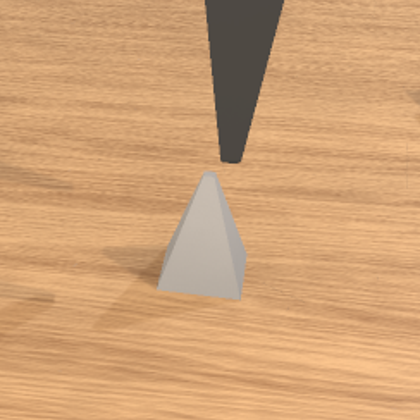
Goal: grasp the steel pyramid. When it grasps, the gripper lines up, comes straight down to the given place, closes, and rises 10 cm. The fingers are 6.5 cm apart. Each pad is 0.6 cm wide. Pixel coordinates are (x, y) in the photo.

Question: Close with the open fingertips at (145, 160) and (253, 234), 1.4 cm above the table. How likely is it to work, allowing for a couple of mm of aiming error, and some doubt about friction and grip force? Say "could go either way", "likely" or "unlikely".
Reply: unlikely
